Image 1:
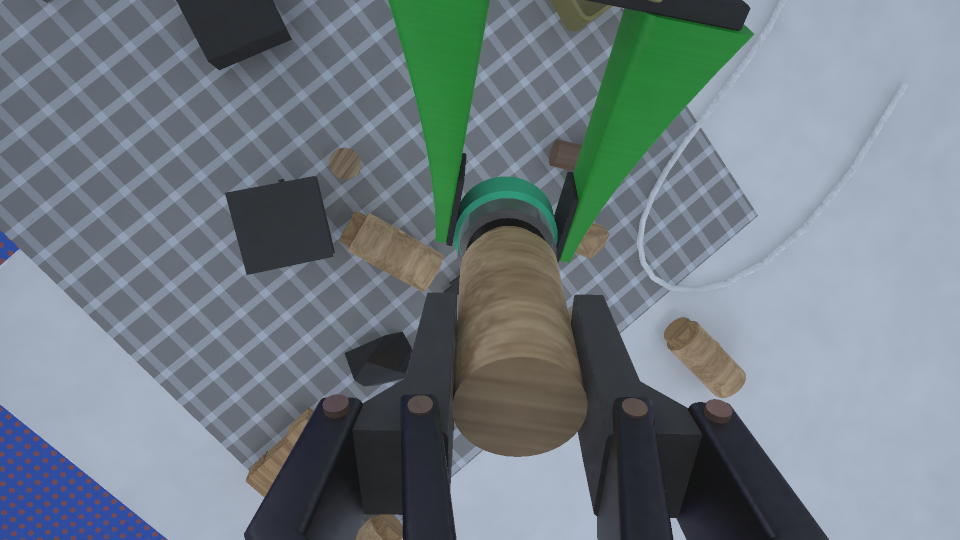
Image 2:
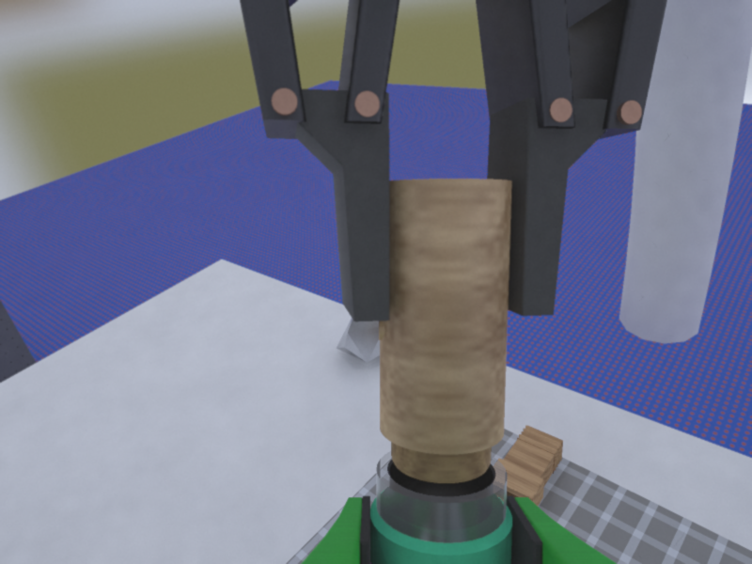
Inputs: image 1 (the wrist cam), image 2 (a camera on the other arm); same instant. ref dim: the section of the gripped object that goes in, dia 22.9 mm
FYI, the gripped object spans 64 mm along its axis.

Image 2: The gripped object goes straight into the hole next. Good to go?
Yes. It's lined up and straight, so push it straight in.
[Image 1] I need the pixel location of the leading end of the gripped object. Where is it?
[508, 258]
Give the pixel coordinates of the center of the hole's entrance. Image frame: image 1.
[506, 255]
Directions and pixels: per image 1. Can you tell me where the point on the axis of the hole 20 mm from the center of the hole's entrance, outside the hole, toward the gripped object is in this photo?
[509, 291]
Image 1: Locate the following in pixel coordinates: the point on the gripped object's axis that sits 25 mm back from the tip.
[511, 305]
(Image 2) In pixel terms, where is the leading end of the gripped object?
[440, 460]
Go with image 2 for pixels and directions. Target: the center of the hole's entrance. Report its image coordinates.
[440, 469]
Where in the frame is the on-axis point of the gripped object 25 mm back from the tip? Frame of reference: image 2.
[442, 355]
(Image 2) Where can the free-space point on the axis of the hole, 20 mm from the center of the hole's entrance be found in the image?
[442, 386]
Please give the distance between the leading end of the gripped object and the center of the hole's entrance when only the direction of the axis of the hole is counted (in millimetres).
2 mm
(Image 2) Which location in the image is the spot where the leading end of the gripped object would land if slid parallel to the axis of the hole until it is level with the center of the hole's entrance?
[440, 469]
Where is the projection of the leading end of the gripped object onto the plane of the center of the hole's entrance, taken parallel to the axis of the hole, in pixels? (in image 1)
[507, 254]
